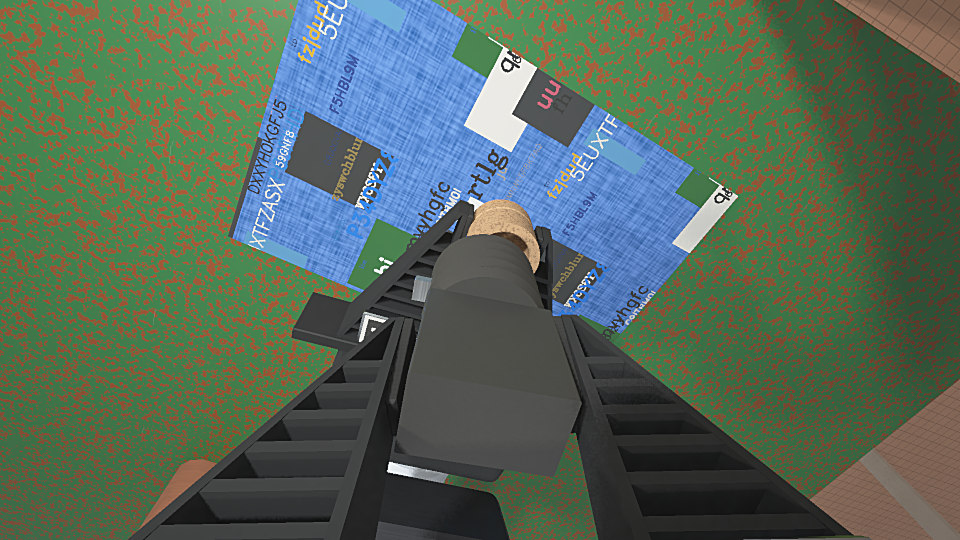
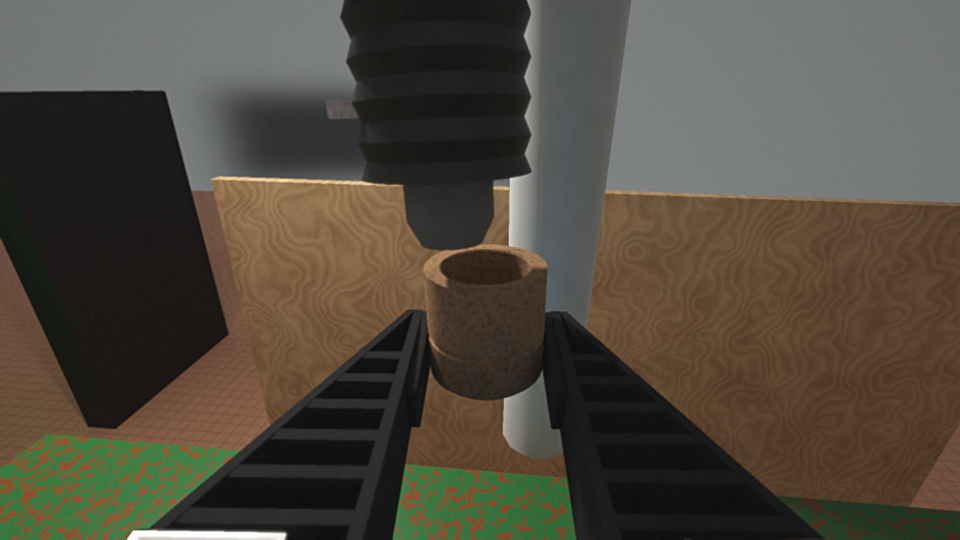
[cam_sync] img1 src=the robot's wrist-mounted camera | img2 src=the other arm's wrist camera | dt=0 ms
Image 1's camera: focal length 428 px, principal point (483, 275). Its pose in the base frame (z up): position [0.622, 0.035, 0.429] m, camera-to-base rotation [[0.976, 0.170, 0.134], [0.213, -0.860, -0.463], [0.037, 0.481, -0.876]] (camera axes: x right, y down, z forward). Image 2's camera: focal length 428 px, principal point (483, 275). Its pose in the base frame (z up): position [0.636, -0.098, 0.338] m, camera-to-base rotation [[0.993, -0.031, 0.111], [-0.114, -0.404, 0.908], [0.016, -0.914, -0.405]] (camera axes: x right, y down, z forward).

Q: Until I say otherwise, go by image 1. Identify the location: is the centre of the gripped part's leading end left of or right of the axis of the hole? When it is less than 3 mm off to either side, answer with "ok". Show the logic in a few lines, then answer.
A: Tip at (482, 266), hole at (502, 257)
Gap along the axis ≈ 5.7 mm
Pushed straight in, it lands at (482, 258)
Its miss has a component of 20.4 px left
Scale that way ≈ 3.12 px/mm
Offset = 20.4 / 3.12 = 6.5 mm
Final answer: Left
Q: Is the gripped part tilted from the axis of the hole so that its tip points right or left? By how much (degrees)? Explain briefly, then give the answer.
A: Tip at (482, 266)
50 mm back along its center line: (484, 360)
If it were straight, that would be at (484, 377)
The difference has a component of 1.3 px right
At about 4.9 px/mm, that's 1.3 / 4.9 = 0.3 mm
Its back end leans asin(0.3 / 50) = 0° that way
Final answer: 0°
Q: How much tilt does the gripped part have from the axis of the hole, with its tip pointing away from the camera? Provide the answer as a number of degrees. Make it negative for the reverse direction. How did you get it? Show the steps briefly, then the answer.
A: If it were straight, the gripped part would be seen about 27° from end-on
It's seen about 22° from end-on
Its back end leans 27 - 22 = 5° toward the camera, so its tip points away from the camera
Final answer: 5
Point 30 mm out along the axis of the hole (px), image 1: (508, 308)
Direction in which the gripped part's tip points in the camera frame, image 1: [-0.01, -0.39, 0.92]
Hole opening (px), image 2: (485, 265)
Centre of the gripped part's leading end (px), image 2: (452, 242)
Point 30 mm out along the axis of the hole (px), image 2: (483, 97)
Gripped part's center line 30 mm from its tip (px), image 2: (440, 60)
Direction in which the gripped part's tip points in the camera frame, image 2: [0.04, 0.94, 0.33]
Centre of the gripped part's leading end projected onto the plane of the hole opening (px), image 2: (453, 270)
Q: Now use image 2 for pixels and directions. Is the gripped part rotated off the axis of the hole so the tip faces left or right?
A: Right
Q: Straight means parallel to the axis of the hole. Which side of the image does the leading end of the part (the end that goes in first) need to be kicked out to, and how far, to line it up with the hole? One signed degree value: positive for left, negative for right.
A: 2°
